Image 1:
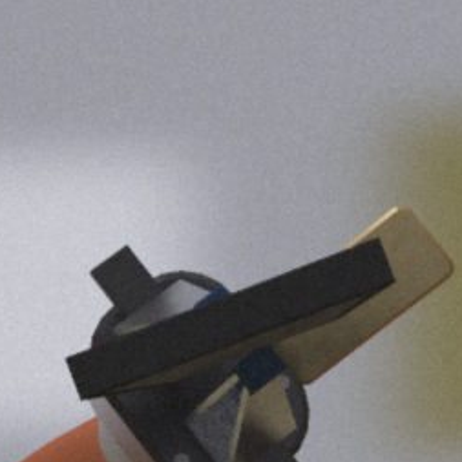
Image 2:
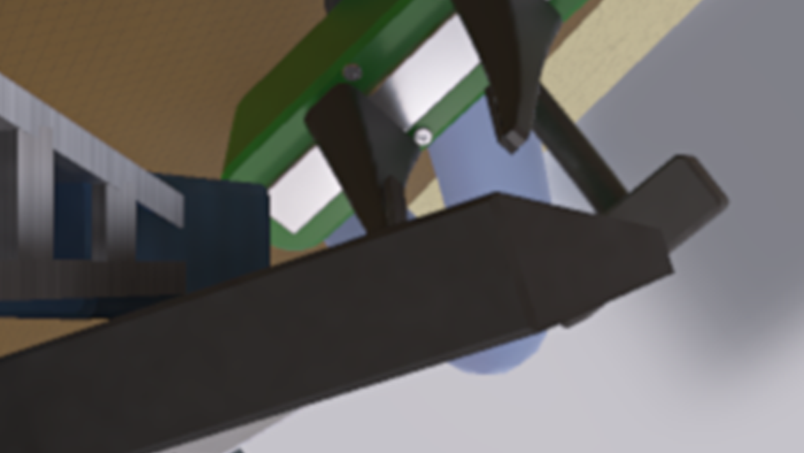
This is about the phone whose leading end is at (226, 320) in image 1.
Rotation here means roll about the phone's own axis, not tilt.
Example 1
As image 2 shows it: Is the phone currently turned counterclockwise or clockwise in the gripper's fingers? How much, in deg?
Counterclockwise, 17°
